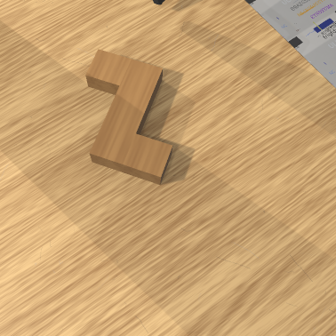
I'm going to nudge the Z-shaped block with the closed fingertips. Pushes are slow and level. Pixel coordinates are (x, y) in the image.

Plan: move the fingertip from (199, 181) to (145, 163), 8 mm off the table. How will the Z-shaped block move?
It slides, and turns clockwise by about 15° (seen from above).
